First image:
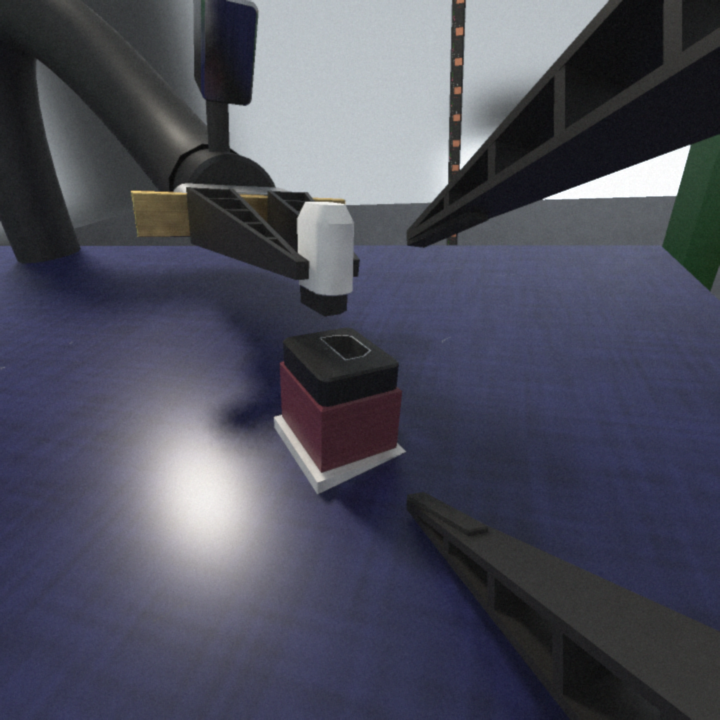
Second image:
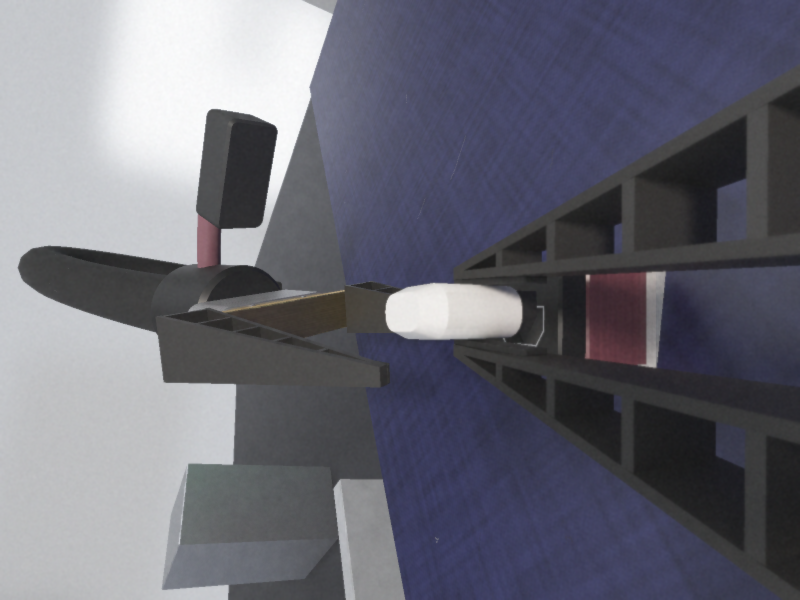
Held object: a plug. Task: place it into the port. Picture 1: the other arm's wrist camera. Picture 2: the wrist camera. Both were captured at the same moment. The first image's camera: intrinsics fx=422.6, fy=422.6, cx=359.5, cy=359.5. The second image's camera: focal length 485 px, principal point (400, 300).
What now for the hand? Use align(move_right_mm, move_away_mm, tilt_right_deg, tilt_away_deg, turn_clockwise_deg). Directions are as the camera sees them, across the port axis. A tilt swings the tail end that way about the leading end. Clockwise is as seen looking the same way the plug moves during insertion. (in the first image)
align(8.9, -8.2, 1, -3, 2)
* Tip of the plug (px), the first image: (325, 307)
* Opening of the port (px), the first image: (346, 345)
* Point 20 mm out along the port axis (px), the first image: (348, 297)
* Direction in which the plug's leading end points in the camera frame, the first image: [-0.03, 0.92, 0.39]
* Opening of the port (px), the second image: (520, 325)
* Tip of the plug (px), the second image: (512, 312)
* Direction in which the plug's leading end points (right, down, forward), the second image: [0.87, 0.02, 0.49]
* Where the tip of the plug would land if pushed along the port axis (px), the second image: (544, 313)
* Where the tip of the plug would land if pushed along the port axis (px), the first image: (324, 337)

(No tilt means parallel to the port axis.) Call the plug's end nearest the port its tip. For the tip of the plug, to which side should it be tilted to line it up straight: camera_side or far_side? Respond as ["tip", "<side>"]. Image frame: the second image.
["tip", "camera_side"]

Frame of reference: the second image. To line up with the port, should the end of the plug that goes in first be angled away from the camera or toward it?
toward

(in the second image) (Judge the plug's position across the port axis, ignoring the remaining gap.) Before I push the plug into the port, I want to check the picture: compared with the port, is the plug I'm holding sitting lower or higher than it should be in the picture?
higher

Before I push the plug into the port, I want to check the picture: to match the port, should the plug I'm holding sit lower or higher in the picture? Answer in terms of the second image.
lower
